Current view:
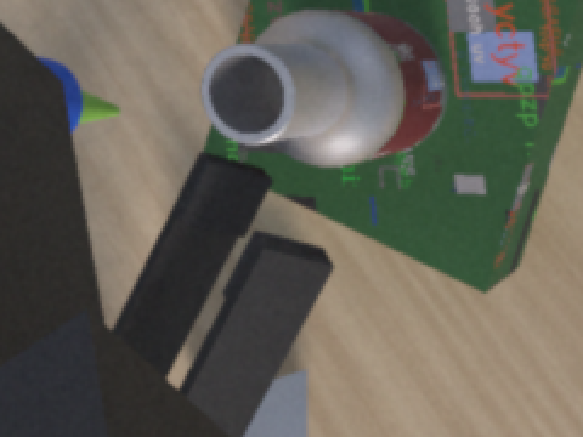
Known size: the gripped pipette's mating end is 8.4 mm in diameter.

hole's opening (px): (246, 93)
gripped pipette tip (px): (116, 110)
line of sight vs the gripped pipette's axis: 21.3°
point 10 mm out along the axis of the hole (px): (225, 95)
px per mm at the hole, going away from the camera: 4.9
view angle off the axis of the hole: 21.9°
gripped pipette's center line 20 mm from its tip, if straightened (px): (58, 116)
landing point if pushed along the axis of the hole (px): (194, 102)

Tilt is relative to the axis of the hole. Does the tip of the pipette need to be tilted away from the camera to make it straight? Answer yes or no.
no

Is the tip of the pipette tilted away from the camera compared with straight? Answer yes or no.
yes

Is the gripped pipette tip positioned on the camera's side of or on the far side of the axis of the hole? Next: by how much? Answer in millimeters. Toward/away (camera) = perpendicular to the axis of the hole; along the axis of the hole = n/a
far side, 11.0 mm

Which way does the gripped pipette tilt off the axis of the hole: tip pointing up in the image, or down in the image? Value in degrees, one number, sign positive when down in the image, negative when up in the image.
+4.4

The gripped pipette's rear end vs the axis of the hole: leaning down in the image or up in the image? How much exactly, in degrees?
up, 4.4°
